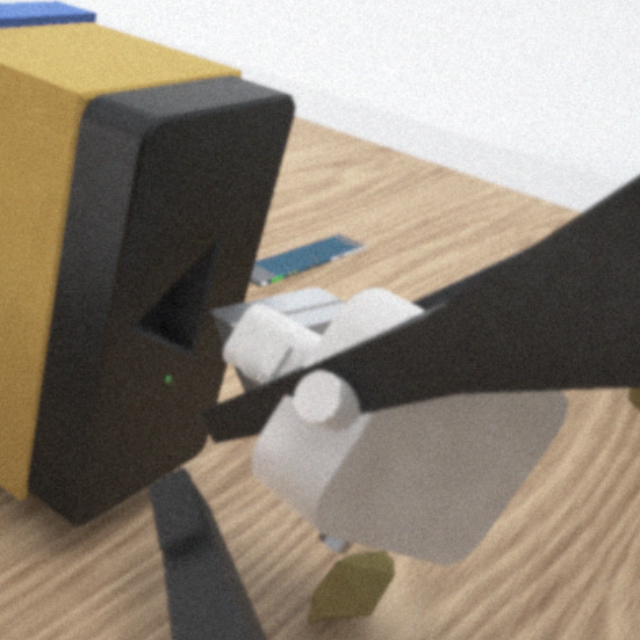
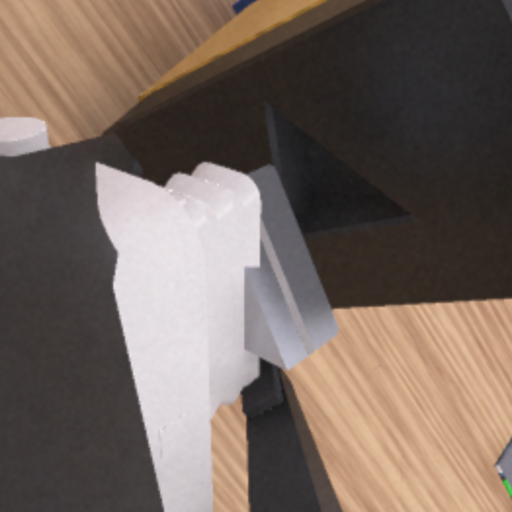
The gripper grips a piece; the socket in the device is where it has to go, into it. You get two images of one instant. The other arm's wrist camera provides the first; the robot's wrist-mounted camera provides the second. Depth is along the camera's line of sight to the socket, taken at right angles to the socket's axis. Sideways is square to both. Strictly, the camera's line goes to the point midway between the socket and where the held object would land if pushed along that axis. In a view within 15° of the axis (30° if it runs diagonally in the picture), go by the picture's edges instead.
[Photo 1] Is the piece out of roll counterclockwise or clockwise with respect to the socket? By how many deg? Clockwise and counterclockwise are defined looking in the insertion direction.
clockwise, 27°
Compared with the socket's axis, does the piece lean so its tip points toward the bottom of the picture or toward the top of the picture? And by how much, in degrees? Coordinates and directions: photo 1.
up, 5°
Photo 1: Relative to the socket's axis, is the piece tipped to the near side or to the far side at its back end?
near side
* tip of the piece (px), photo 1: (256, 332)
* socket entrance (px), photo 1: (184, 307)
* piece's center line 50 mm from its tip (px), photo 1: (436, 450)
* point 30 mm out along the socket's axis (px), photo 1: (292, 363)
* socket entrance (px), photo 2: (319, 191)
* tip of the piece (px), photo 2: (272, 257)
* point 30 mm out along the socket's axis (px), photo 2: (226, 294)
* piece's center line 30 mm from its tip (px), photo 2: (145, 329)
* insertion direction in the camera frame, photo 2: [0.60, -0.65, 0.46]
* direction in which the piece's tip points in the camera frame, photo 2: [0.70, -0.40, 0.60]
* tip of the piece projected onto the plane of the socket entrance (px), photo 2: (330, 192)
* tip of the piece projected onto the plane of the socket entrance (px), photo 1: (188, 297)
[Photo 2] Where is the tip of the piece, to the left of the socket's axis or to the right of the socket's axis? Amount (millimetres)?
right, 1.8 mm
